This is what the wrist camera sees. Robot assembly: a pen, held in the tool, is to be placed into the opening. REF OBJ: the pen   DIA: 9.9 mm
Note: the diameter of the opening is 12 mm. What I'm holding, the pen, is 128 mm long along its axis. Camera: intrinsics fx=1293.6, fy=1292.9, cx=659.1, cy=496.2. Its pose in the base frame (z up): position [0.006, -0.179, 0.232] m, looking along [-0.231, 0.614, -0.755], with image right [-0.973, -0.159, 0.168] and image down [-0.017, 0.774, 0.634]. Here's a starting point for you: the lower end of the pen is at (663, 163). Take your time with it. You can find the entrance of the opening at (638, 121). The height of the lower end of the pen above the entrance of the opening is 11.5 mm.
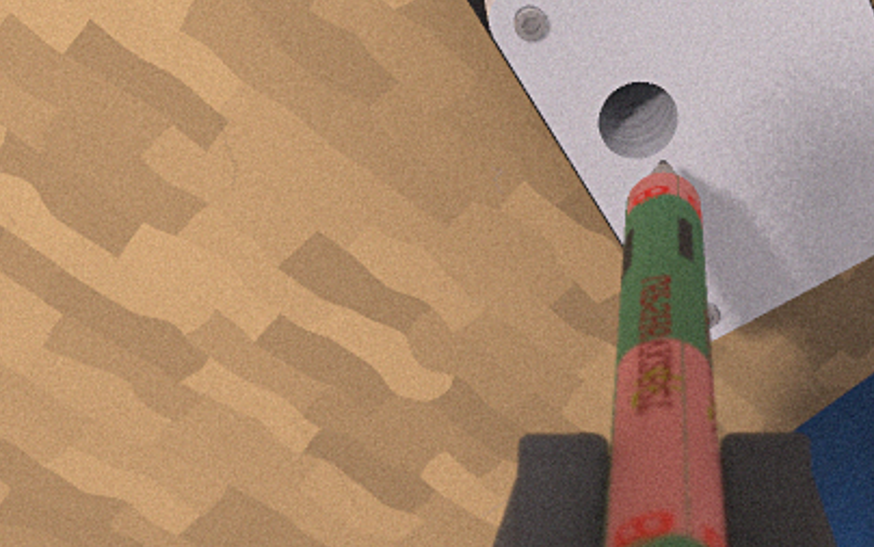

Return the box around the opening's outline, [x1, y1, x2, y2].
[598, 81, 678, 158]

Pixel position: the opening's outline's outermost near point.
(624, 84)

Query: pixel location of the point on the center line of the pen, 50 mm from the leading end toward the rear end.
(663, 312)

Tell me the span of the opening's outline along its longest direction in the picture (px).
81 px

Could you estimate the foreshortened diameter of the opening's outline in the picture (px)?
75 px

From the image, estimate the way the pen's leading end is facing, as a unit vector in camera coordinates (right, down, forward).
[0.00, -0.55, 0.84]

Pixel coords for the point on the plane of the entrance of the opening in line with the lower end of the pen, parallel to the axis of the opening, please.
(650, 129)

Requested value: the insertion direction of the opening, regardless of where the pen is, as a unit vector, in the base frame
[0.00, 0.00, -1.00]

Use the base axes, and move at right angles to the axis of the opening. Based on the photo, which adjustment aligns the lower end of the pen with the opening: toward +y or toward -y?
-y

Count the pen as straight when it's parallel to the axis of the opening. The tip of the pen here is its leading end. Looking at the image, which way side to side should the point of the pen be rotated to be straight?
Left

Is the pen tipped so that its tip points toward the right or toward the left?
Its tip points toward the right.

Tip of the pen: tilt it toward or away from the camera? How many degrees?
Toward, 10°

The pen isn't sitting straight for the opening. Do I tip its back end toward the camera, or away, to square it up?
Away

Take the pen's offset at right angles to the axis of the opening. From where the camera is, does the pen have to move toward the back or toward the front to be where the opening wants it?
front

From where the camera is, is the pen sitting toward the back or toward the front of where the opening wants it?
back

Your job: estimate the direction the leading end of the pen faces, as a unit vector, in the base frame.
[-0.19, 0.09, -0.98]

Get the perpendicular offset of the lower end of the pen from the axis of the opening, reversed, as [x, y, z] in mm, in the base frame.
[2.0, -1.1, 0.0]
